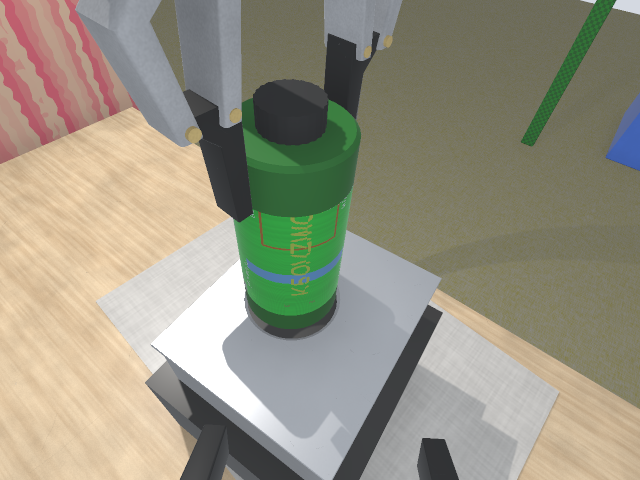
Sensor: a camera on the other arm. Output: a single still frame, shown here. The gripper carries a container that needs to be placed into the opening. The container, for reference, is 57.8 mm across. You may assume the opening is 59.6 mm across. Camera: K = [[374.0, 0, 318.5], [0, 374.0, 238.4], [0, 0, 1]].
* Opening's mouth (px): (292, 295)
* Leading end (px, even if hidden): (291, 290)
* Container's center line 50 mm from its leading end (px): (291, 239)
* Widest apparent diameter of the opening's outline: 90 px
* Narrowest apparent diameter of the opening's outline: 77 px
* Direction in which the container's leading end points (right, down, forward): [-0.05, 0.66, 0.75]
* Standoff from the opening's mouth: 7.5 mm
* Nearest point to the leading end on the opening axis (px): (292, 289)
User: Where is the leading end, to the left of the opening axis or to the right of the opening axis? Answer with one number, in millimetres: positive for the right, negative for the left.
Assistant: -0.7
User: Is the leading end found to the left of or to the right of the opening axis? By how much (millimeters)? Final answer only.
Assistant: Left, 0.7 mm
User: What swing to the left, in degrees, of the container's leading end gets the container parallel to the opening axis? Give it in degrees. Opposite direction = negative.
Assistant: 0
